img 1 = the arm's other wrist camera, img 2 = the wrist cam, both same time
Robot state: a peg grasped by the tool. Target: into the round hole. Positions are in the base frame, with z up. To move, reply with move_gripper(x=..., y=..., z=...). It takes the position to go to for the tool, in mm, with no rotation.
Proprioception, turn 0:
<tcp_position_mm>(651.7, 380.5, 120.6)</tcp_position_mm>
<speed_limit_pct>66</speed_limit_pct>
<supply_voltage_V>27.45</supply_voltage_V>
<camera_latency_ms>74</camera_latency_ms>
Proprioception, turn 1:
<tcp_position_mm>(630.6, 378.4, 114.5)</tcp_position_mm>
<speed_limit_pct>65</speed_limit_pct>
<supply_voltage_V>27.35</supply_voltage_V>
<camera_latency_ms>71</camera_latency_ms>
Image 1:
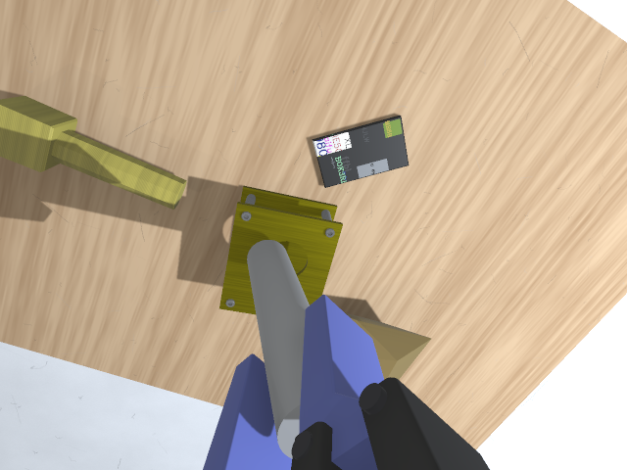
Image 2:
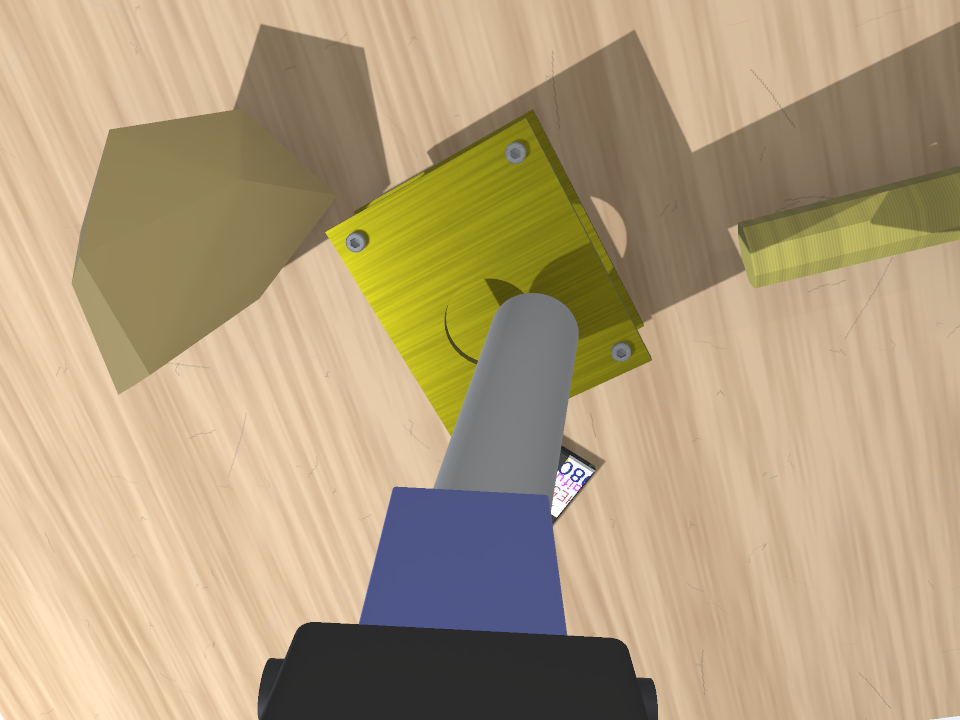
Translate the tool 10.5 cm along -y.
move_gripper(x=630.6, y=273.4, z=114.5)

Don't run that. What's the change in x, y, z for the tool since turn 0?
(-21.1, -2.1, -6.1)
